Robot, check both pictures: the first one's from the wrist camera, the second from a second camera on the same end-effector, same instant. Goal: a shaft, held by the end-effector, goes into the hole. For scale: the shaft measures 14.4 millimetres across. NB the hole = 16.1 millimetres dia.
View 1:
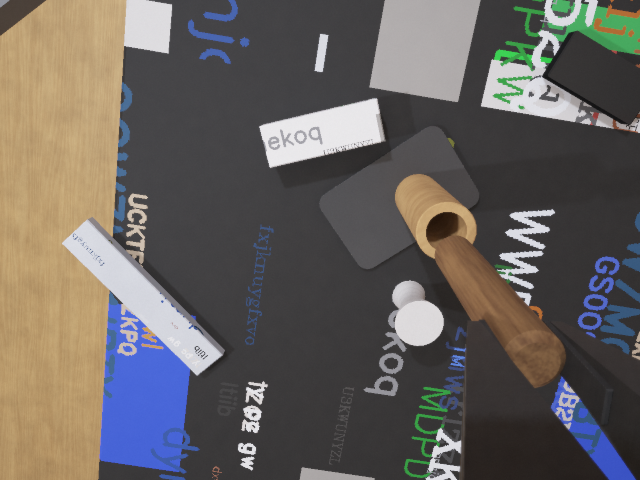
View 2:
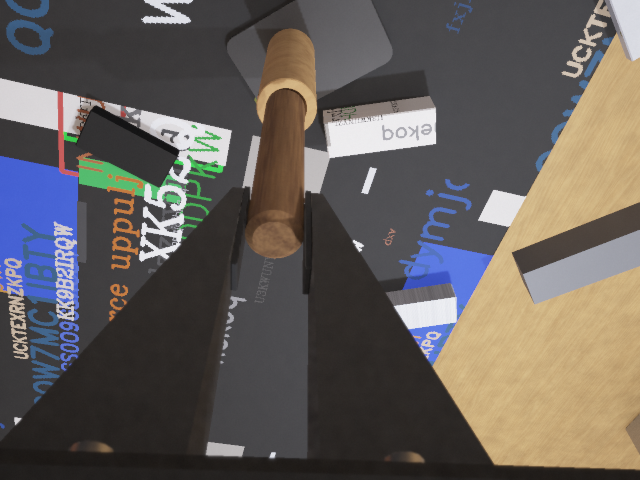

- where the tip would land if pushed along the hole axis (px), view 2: [286, 95]

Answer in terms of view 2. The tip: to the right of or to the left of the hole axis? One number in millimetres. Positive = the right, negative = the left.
-0.5

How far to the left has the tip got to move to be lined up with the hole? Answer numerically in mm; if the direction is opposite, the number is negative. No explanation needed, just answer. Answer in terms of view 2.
-0.5
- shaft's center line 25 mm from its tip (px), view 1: [469, 274]

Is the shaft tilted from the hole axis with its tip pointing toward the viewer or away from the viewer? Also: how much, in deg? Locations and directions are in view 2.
0°
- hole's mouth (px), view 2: [286, 108]
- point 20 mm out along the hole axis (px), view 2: [284, 129]
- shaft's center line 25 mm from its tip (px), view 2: [283, 135]
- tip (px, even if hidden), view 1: [452, 252]
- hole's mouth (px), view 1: [446, 231]
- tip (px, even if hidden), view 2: [285, 106]
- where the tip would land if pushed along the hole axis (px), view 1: [446, 244]

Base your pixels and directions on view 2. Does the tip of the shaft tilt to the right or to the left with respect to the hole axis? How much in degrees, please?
0°

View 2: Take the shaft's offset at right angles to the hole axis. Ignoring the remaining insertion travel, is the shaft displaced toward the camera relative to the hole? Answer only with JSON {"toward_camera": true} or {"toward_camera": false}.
{"toward_camera": true}
